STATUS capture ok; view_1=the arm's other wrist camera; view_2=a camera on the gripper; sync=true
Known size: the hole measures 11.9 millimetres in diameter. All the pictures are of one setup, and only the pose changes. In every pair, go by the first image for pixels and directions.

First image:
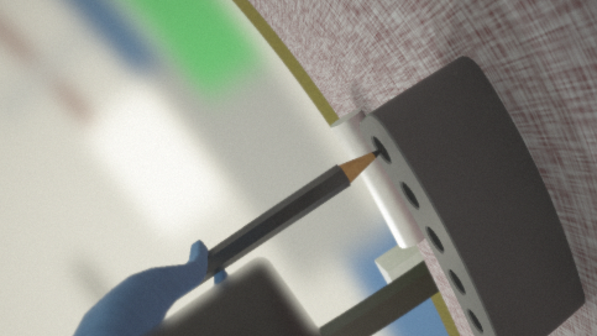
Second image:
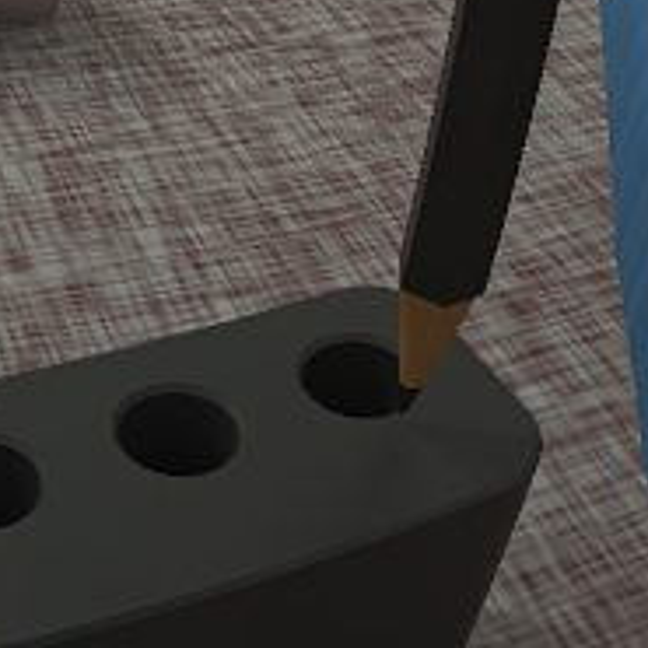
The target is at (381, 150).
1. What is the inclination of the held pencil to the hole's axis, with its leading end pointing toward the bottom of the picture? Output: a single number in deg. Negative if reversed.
0
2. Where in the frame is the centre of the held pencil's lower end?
(382, 149)
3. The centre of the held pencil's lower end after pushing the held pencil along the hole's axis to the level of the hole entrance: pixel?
(385, 147)

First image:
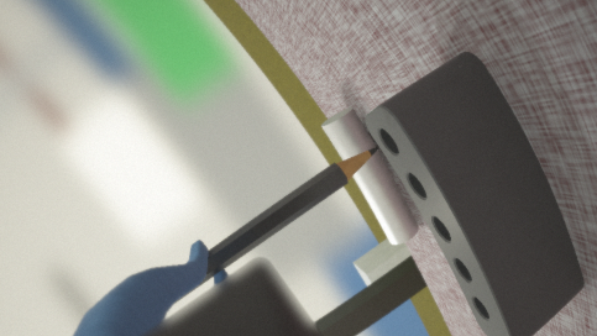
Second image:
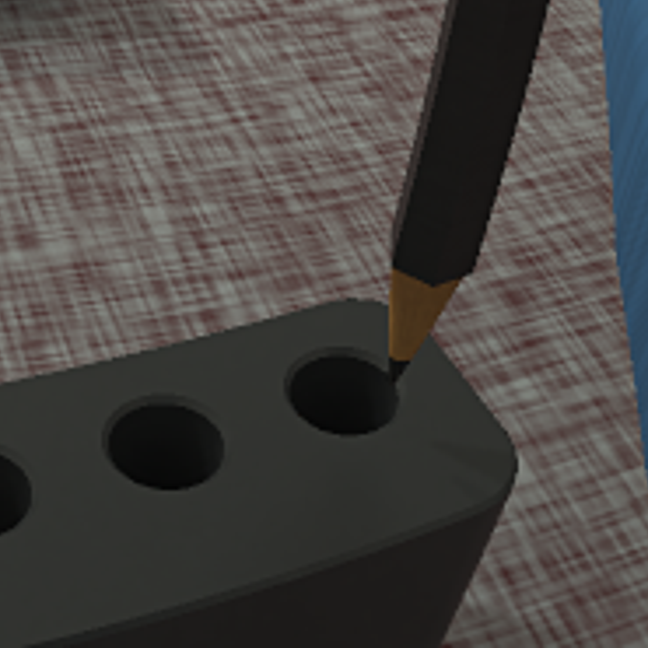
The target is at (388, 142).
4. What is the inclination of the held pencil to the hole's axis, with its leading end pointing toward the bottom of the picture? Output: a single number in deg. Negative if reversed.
0
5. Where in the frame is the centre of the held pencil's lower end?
(378, 147)
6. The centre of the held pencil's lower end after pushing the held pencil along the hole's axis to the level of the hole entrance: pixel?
(391, 138)

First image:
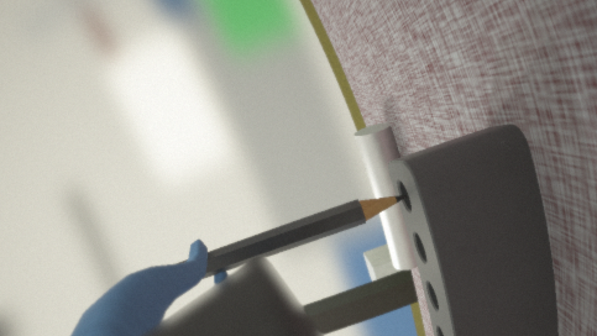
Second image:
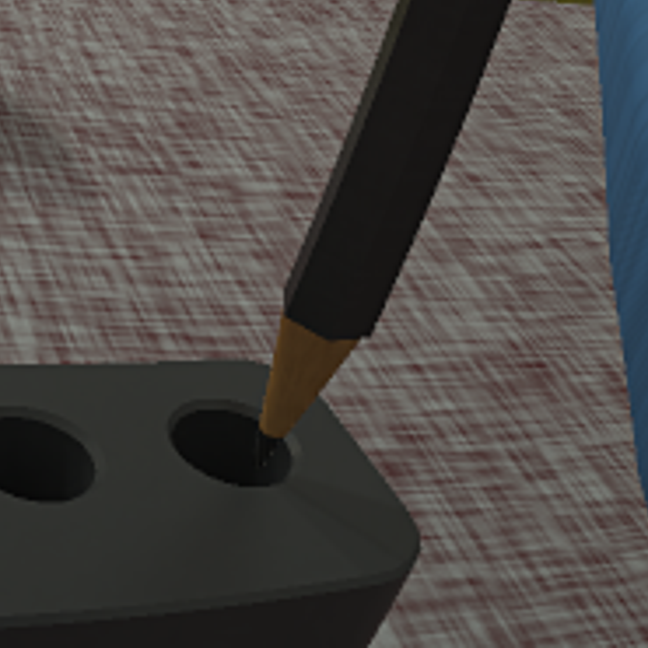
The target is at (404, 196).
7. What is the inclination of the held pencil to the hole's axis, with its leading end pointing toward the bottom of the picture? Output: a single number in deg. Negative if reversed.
+1
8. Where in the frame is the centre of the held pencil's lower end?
(406, 195)
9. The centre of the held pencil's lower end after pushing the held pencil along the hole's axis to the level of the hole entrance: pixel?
(406, 195)

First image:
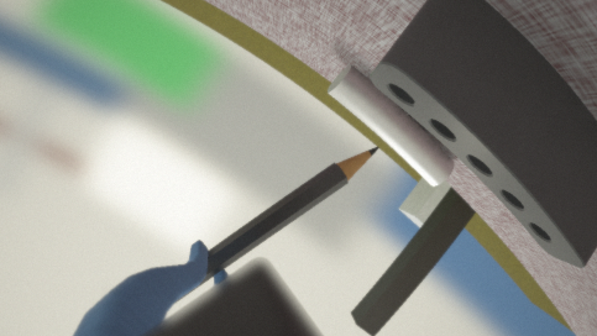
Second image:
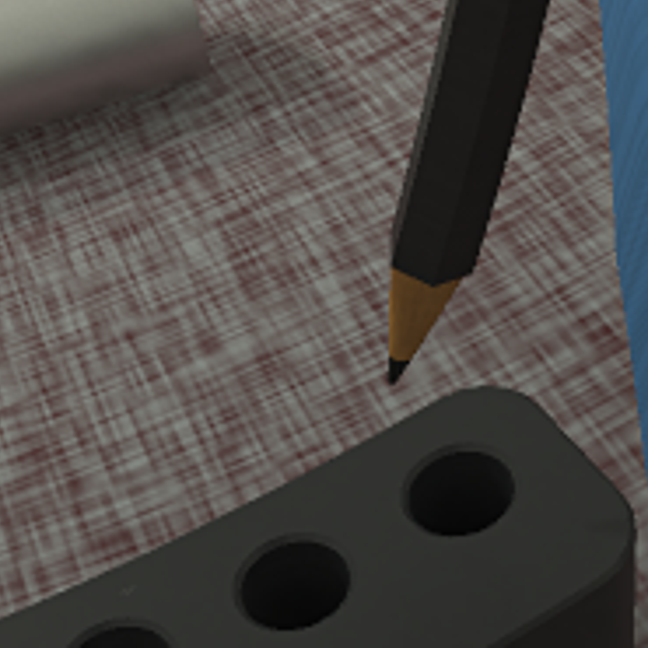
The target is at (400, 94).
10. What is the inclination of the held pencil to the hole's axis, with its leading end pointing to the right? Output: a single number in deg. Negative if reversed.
+17
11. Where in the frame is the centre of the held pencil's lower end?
(378, 147)
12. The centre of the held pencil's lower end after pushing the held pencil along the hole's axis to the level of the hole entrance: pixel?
(410, 104)

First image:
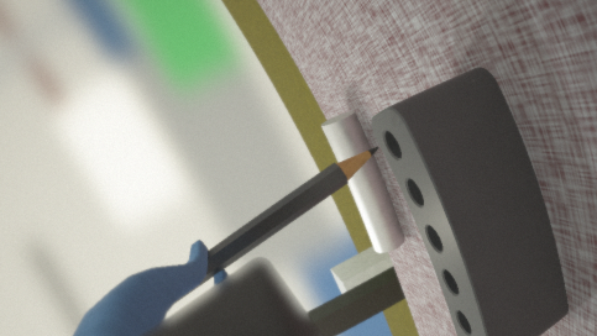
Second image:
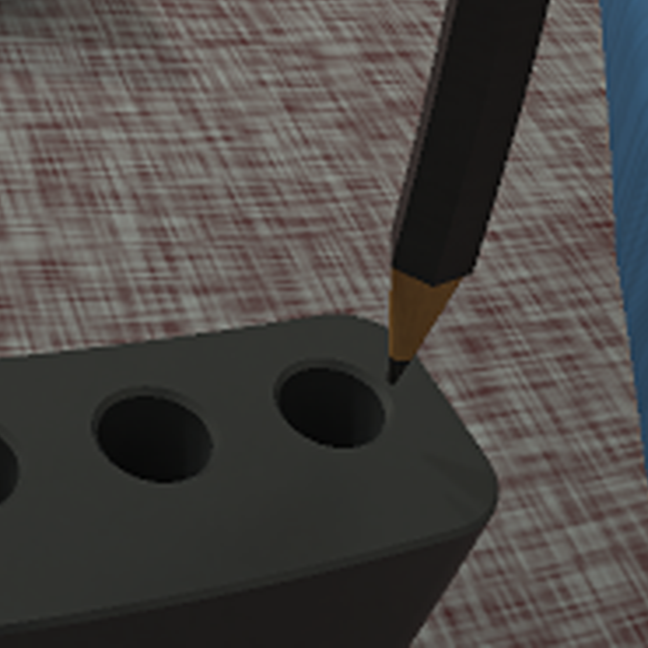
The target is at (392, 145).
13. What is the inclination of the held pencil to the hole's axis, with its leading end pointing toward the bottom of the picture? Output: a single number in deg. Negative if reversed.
-7
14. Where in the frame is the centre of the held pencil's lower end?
(378, 147)
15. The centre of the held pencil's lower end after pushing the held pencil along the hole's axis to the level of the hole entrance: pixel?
(394, 139)
